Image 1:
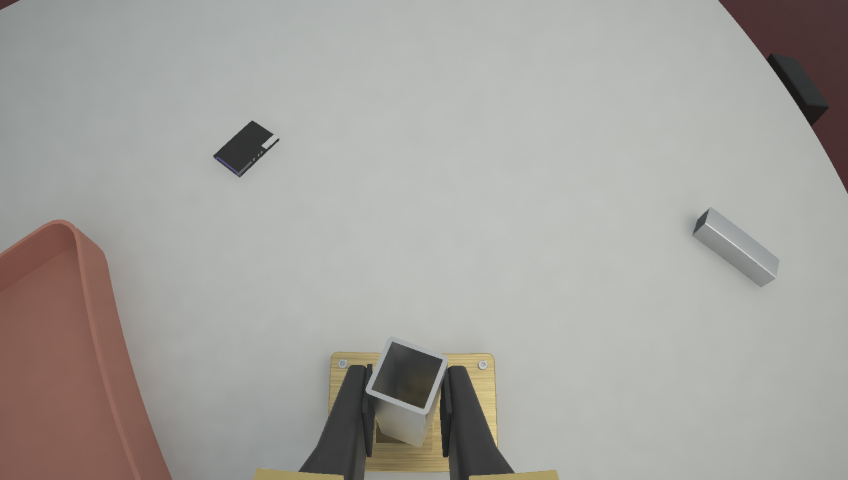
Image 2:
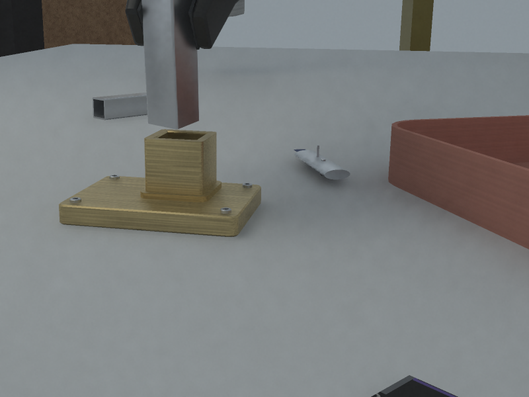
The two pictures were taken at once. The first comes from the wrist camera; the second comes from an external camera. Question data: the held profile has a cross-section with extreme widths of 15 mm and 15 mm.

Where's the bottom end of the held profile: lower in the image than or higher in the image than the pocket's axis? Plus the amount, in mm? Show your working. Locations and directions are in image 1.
Tip at (408, 420), pocket at (399, 420)
Gap along the axis ≈ 5.2 mm
Pushed straight in, it lands at (408, 421)
Its miss has a component of 0.7 px toward the bottom of the picture
Scale that way ≈ 2.74 px/mm
Offset = 0.7 / 2.74 = 0.3 mm
Answer: lower, 0.3 mm

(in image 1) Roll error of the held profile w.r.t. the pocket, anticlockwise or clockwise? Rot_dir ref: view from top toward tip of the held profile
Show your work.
Across its tip, its midline runs from (388, 413) to (428, 428)
Matched to the pocket, that would run from (386, 420) to (430, 420)
So it's rolled about 21° clockwise
Answer: clockwise

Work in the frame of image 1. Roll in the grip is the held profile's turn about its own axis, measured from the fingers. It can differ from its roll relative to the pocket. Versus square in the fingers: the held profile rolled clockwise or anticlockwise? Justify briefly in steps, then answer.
Across its tip, its midline runs from (388, 413) to (428, 428)
Square in the fingers, that would run from (386, 420) to (430, 420)
So it's rolled about 21° clockwise
Answer: clockwise

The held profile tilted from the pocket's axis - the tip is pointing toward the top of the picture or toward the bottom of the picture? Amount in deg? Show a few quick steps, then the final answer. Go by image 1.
Tip at (408, 420)
50 mm back along its center line: (407, 382)
If it were straight, that would be at (411, 410)
The difference has a component of 27.5 px toward the top of the picture
At about 4.09 px/mm, that's 27.5 / 4.09 = 6.7 mm
Its top leans asin(6.7 / 50) = 8° that way, so its tip points toward the bottom of the picture
Answer: down, 8 degrees

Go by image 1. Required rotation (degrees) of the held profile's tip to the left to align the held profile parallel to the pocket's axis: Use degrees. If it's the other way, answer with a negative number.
1
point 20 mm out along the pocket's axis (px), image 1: (398, 417)
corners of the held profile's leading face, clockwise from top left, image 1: (396, 394), (436, 408), (421, 448), (379, 432)
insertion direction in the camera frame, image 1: [-0.05, 0.44, 0.90]
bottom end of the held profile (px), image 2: (173, 121)
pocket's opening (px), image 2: (181, 135)
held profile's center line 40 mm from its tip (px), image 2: (169, 18)
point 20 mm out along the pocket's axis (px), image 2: (180, 84)
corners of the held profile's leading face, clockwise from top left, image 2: (146, 123), (170, 114), (200, 120), (177, 129)
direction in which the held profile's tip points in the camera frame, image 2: [-0.01, 0.92, 0.39]
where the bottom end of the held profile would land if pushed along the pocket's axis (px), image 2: (173, 134)

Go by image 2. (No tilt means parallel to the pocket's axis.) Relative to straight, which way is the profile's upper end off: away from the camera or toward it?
Its upper end is off toward the camera.

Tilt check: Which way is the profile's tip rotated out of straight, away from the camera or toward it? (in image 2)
The tip is rotated 8° away from the camera.

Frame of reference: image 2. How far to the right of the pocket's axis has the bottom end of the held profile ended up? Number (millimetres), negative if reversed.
-2.9

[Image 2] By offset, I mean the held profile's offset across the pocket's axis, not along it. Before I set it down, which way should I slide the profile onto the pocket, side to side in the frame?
Right
